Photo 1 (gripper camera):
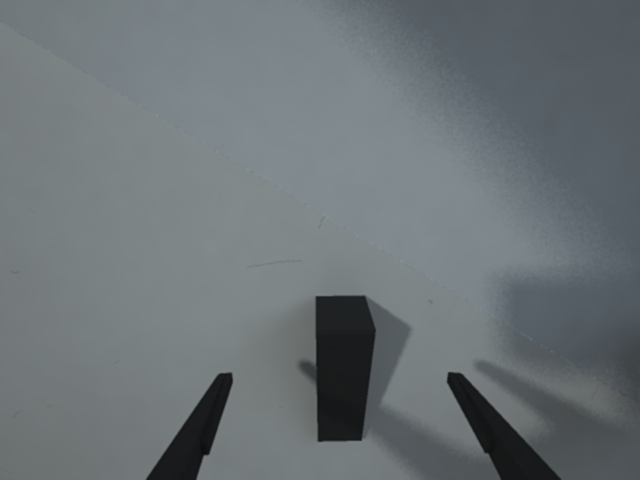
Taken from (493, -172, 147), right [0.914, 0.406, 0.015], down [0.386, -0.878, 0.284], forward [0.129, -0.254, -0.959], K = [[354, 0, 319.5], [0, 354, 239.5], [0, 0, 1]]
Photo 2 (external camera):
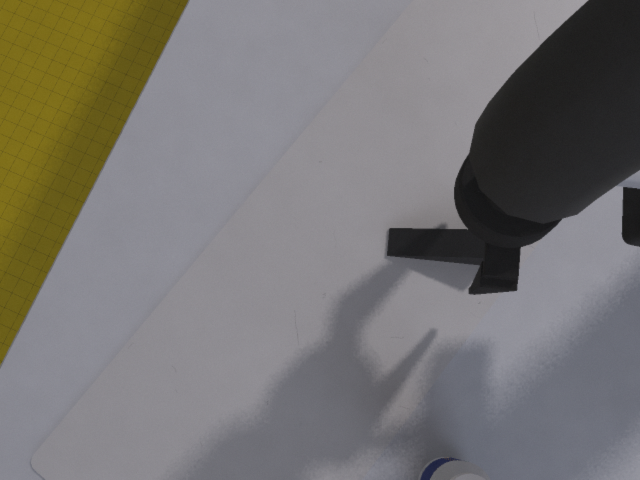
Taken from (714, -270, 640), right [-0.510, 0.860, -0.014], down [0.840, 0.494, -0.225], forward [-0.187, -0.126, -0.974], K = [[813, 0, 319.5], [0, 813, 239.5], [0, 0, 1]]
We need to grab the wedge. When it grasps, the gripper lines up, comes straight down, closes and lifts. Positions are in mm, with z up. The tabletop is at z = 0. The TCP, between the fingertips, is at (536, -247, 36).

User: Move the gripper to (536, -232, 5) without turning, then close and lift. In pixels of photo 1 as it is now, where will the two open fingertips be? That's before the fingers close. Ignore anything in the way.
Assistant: (260, 304) and (438, 304)

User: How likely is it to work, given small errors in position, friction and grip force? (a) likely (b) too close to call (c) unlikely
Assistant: a
